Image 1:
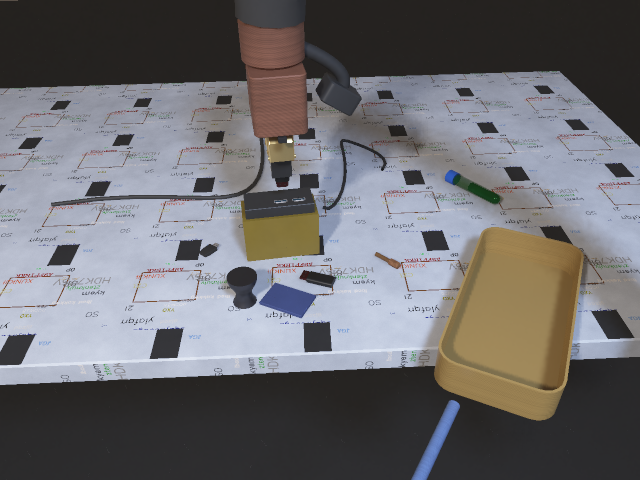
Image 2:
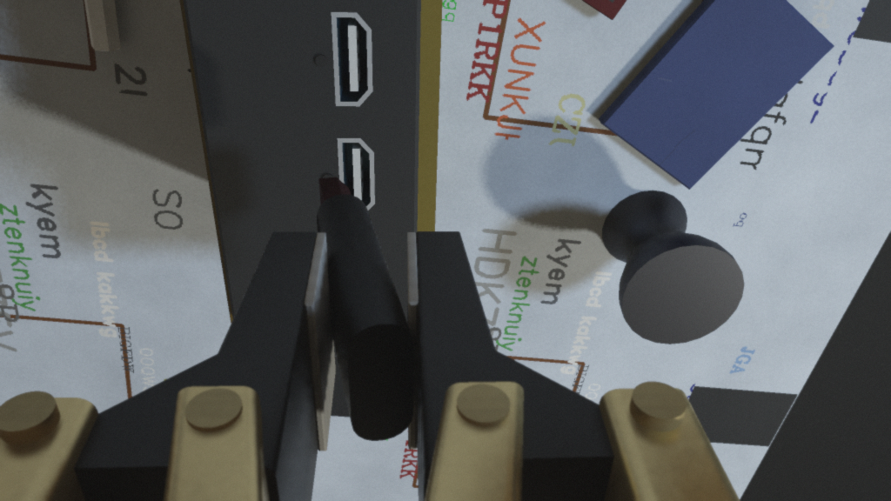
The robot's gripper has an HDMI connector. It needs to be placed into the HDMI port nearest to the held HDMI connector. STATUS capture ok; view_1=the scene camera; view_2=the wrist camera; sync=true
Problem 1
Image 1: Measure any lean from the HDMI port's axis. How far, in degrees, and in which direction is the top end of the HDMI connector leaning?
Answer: 2° to the right

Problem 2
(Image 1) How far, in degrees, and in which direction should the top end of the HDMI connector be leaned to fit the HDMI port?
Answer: 2° to the left

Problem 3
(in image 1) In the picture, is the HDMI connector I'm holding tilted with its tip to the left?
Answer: Yes

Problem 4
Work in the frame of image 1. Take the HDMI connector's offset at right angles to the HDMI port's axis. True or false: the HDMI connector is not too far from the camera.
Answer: False

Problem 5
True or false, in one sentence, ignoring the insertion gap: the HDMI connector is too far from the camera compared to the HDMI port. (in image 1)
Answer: True, it is too far from the camera.

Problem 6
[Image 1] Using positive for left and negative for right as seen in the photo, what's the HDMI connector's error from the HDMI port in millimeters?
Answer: -3.3 mm

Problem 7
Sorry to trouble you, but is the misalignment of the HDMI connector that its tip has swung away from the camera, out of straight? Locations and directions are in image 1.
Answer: Yes

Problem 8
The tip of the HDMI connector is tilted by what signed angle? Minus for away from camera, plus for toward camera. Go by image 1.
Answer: -11°

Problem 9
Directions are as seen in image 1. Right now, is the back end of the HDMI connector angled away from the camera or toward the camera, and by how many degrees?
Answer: Toward the camera, 11 degrees
